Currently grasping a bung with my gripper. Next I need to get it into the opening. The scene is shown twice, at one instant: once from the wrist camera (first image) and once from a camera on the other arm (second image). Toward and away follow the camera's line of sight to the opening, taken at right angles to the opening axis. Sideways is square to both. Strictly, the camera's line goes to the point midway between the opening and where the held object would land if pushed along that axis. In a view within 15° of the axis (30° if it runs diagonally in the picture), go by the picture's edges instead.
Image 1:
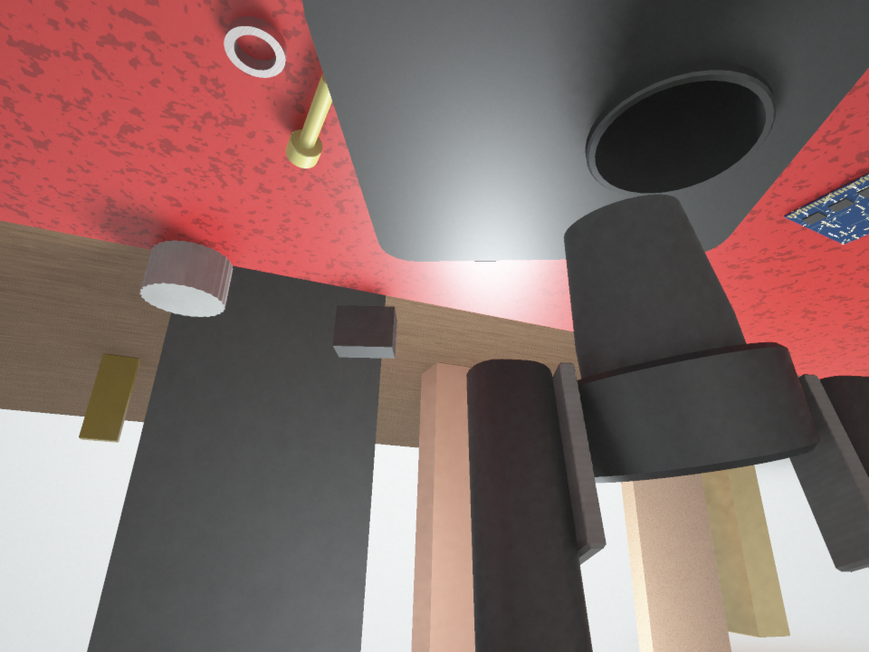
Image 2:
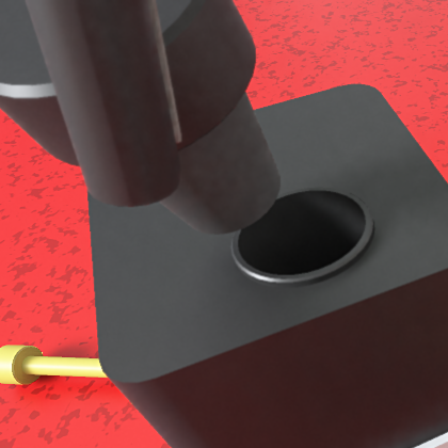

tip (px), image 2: (230, 191)

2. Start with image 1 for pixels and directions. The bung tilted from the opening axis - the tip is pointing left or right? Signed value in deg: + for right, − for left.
-6

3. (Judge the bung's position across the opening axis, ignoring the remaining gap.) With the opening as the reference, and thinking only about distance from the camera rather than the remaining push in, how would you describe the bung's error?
Further from the camera than the target
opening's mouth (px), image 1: (675, 144)
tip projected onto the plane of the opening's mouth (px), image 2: (245, 224)
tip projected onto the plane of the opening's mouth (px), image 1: (614, 184)
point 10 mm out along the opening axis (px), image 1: (685, 194)
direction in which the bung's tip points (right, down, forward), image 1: [-0.17, -0.95, 0.25]
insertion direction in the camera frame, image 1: [0.03, -0.92, 0.39]
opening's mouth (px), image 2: (302, 229)
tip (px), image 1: (620, 223)
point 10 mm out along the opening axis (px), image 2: (287, 190)

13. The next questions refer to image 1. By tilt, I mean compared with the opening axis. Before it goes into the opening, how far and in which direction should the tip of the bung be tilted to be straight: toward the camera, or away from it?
12° away from the camera

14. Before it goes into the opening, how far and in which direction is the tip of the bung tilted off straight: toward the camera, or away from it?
12° toward the camera
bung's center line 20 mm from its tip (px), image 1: (650, 330)

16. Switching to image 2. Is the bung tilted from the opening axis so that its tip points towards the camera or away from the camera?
away

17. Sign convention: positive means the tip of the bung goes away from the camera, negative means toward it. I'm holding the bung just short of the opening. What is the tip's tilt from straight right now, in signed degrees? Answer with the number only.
10

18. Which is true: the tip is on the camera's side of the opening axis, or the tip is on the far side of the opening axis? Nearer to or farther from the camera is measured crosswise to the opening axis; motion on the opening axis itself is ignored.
far side
